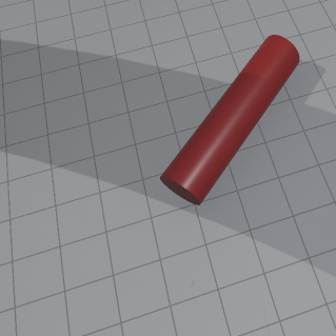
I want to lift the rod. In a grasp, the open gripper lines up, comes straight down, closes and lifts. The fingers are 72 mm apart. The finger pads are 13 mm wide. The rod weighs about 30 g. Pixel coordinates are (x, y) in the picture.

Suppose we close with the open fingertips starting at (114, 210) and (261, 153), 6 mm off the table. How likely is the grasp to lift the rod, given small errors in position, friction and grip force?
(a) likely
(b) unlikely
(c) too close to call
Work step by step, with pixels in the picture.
Way in: clear.
The fingers overlap it by 15 mm from their tips.
They meet a corner or a slope.
That's too steep for friction to hold.
Answer: b
